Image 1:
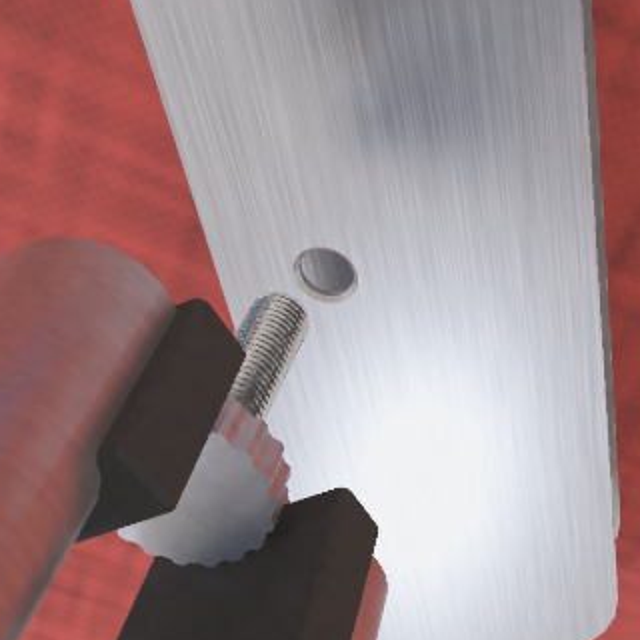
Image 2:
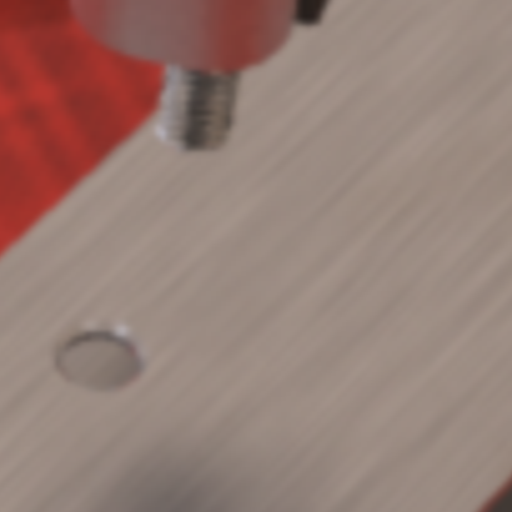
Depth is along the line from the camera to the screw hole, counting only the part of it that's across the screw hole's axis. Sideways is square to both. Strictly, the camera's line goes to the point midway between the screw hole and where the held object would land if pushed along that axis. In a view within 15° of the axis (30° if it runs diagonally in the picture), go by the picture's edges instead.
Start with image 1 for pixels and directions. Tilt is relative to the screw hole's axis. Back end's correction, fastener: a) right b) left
a
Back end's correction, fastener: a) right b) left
a
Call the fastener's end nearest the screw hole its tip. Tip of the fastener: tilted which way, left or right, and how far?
2° to the right
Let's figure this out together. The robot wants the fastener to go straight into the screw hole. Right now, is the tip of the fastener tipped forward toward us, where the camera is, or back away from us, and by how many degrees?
Back away from us, 5 degrees.
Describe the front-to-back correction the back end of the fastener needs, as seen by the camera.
Leaning away from the camera
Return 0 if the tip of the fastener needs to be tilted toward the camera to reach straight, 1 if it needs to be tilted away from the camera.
0
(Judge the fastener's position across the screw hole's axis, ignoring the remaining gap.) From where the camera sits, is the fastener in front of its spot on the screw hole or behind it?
in front
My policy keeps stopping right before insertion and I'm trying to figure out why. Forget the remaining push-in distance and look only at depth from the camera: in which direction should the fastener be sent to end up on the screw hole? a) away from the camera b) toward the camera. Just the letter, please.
a
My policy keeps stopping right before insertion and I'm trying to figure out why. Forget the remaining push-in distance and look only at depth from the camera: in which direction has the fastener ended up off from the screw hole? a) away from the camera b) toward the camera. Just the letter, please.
b
